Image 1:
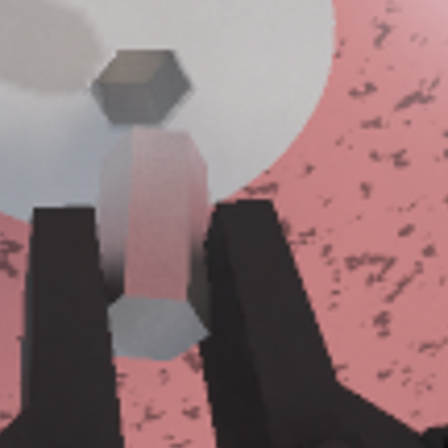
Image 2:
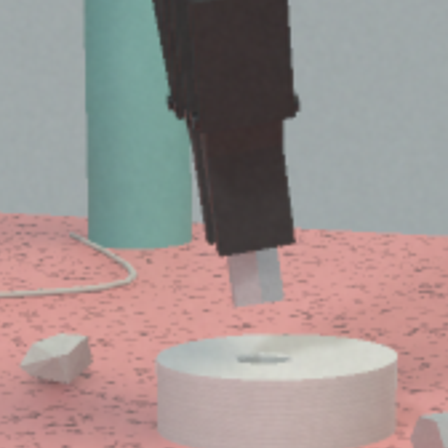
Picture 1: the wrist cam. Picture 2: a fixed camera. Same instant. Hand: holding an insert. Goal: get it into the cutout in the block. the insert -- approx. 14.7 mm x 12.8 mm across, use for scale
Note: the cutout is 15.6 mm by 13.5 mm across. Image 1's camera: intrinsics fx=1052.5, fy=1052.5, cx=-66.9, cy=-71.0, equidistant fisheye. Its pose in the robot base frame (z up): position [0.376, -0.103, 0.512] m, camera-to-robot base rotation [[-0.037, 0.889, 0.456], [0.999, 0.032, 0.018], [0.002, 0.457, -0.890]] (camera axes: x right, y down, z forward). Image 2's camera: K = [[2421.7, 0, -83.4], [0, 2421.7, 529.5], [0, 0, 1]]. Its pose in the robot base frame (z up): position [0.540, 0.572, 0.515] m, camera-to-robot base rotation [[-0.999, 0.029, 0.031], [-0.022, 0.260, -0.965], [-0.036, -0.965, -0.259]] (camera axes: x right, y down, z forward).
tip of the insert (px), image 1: (155, 162)
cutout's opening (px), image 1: (140, 91)
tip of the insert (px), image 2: (258, 303)
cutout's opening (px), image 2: (264, 358)
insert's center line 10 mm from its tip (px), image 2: (253, 266)
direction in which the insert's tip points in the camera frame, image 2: [0.15, 0.99, 0.08]
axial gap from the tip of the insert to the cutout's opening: 14.8 mm
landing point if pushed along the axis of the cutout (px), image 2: (258, 358)
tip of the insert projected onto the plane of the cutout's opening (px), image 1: (137, 98)
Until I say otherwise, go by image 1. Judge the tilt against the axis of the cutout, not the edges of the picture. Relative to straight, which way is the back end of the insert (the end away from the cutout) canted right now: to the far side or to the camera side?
Far side
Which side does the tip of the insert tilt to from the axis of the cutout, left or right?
right
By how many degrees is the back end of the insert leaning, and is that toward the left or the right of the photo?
12°, toward the left.
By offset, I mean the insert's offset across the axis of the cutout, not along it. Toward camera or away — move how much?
1.3 mm toward the camera.
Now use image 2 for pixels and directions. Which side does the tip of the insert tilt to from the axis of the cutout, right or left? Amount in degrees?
right, 8 degrees
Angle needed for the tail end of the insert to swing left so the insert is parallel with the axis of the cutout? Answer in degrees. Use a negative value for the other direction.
-8
